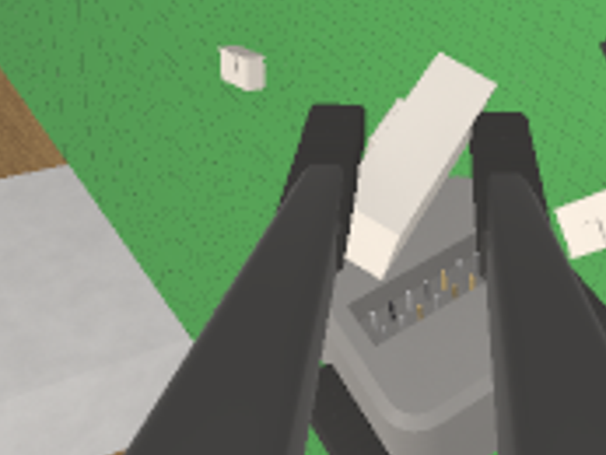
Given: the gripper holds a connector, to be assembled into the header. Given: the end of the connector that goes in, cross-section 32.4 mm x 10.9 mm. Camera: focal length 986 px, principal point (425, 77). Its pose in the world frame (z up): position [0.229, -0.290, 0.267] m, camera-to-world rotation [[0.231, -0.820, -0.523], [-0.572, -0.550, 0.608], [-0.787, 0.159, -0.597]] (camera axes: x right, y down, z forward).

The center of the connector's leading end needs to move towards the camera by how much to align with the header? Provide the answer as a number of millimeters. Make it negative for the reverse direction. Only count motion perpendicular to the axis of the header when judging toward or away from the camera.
-1.2

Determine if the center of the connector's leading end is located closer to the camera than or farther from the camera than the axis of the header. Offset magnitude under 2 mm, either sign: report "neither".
neither

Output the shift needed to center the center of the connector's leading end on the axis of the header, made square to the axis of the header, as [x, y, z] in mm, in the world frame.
[1.3, -0.7, -3.5]

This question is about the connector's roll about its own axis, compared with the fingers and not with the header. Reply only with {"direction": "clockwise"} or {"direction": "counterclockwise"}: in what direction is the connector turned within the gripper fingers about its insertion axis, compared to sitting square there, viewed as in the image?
{"direction": "clockwise"}

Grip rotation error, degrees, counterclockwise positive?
-27°

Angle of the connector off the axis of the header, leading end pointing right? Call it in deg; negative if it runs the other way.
-13

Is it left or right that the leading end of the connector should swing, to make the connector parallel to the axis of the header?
right

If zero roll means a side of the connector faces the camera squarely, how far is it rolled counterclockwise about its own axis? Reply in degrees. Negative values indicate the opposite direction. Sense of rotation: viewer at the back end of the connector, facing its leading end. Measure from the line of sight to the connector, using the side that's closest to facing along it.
-12

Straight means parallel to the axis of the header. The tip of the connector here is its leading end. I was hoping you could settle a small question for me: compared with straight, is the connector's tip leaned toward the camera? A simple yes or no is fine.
No

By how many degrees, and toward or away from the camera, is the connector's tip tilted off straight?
13 degrees, away from the camera.

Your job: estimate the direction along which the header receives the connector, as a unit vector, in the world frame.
[-0.93, 0.00, -0.36]

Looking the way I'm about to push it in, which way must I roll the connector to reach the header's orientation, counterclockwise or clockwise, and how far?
Clockwise, 29°.

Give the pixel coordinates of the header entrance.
(430, 285)

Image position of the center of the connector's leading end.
(400, 192)

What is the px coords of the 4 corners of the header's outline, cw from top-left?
(346, 305), (481, 228), (513, 265), (375, 347)

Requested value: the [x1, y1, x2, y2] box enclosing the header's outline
[346, 228, 513, 347]

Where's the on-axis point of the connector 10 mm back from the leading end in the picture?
(410, 166)

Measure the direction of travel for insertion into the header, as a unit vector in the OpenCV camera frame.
[0.06, 0.71, 0.70]

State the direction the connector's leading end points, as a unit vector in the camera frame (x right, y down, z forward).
[-0.19, 0.55, 0.81]

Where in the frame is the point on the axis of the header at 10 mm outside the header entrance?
(427, 256)

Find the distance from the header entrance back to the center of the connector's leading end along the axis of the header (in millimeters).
31.8

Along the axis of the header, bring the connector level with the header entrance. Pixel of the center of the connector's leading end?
(413, 292)

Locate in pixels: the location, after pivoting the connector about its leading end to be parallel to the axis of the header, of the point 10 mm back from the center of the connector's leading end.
(395, 156)
